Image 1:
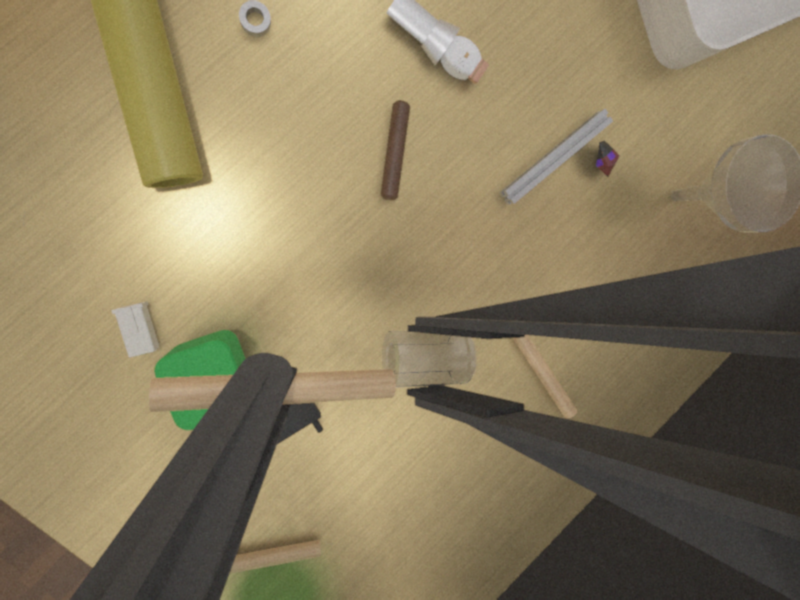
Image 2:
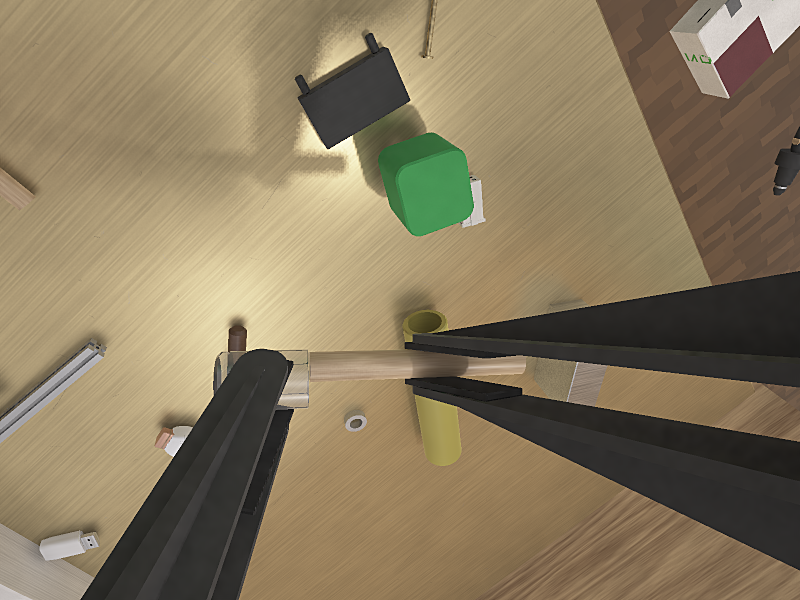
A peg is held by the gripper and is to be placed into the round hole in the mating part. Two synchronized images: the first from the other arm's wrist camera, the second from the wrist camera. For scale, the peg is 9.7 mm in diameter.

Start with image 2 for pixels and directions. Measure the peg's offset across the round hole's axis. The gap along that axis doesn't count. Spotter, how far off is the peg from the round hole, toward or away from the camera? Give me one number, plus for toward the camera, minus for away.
+7 mm
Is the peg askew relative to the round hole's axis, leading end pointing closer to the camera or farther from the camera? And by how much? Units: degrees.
0.0 deg
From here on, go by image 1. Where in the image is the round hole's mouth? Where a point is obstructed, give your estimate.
(390, 359)
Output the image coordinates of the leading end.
(391, 383)
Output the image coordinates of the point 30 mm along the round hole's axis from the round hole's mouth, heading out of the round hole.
(302, 362)
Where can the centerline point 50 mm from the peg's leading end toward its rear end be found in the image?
(236, 390)
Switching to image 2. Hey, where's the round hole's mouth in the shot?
(308, 378)
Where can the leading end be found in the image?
(309, 366)
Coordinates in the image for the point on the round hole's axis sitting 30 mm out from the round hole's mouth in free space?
(395, 375)
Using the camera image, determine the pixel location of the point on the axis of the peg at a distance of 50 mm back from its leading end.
(456, 362)
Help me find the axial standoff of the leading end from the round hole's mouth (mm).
0 mm
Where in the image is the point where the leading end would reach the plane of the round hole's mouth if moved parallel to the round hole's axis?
(308, 367)
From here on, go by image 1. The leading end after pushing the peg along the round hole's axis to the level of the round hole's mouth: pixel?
(392, 383)
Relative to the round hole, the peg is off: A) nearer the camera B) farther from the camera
A
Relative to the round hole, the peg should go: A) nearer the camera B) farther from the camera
B
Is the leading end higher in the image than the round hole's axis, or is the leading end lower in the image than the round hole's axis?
lower
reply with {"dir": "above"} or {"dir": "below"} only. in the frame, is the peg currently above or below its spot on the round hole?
{"dir": "below"}
